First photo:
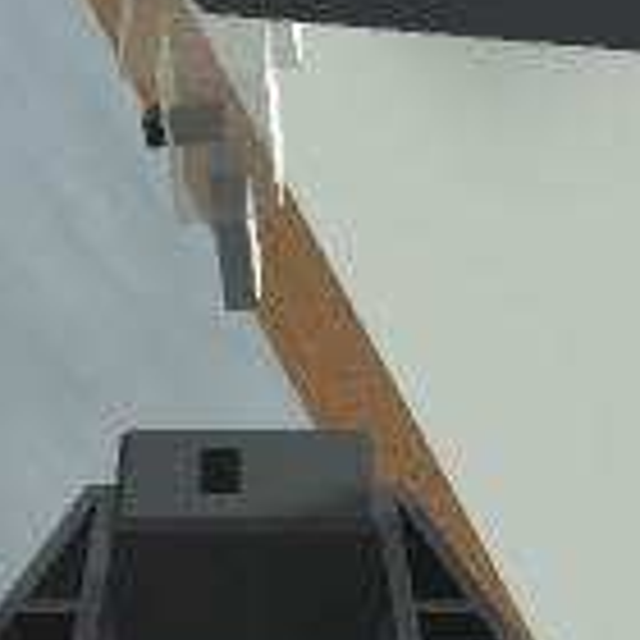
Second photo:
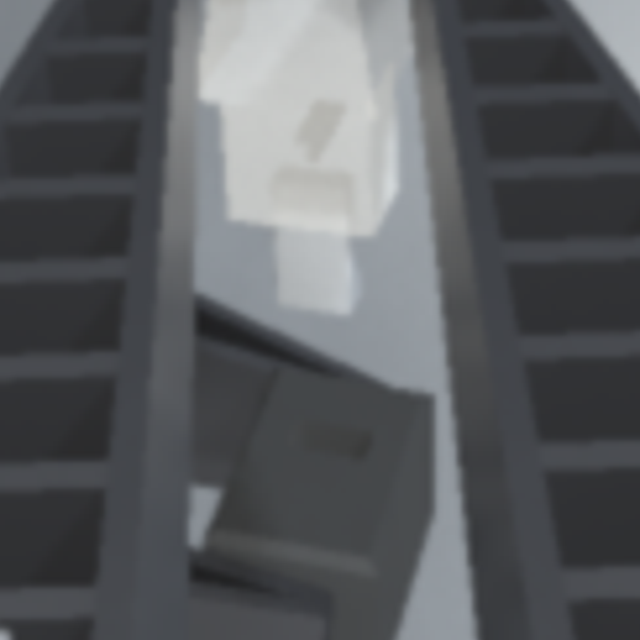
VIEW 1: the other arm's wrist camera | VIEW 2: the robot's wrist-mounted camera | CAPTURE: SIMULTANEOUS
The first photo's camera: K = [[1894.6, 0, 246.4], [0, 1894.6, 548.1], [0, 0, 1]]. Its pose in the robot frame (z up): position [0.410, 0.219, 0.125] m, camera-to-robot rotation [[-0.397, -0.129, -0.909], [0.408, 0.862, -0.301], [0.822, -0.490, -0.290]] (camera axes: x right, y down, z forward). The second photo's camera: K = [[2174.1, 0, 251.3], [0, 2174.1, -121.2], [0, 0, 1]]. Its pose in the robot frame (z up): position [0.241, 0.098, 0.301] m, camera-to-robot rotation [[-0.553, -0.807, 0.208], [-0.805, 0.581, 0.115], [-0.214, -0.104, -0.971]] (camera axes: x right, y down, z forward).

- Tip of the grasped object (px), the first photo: [242, 291]
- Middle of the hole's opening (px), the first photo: [218, 471]
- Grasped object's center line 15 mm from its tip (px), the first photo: [226, 147]
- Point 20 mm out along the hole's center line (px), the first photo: [216, 296]
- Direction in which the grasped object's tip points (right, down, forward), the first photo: [0.10, 0.79, 0.61]
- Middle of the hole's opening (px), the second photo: [330, 439]
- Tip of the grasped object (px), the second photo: [318, 301]
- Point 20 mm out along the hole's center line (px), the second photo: [325, 290]
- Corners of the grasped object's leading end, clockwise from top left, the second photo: [286, 287], [359, 297], [351, 315], [277, 305]
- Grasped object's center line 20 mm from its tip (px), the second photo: [310, 125]
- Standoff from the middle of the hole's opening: 20.5 mm
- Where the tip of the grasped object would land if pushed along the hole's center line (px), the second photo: [323, 455]
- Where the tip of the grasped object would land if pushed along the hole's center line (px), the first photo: [243, 471]
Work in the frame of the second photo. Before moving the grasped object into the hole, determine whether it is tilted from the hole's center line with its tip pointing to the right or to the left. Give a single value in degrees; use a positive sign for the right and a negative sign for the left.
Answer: +1
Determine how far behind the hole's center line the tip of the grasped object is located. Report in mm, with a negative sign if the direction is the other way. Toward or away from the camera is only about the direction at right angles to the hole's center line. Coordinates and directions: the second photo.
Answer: -2.4
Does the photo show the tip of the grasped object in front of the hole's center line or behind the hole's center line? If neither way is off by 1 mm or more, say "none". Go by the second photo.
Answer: In front
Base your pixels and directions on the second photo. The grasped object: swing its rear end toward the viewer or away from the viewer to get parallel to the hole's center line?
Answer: Toward
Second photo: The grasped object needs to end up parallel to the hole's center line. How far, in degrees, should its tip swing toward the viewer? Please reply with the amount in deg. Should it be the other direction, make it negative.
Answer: -6
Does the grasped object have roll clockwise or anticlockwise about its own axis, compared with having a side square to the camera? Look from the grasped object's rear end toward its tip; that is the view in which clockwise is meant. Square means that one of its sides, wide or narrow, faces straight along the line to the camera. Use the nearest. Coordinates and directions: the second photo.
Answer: Clockwise
